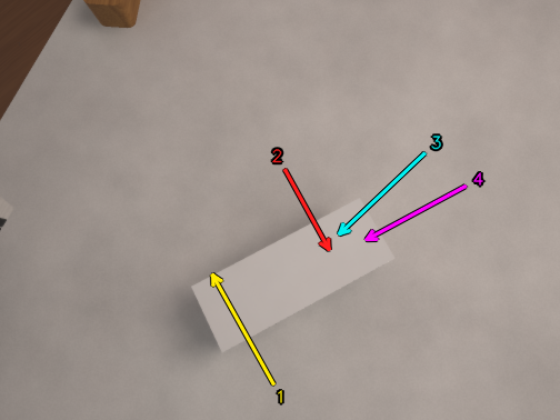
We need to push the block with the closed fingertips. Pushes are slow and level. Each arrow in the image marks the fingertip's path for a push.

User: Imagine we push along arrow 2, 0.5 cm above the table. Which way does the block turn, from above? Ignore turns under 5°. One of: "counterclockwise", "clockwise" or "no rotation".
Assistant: clockwise
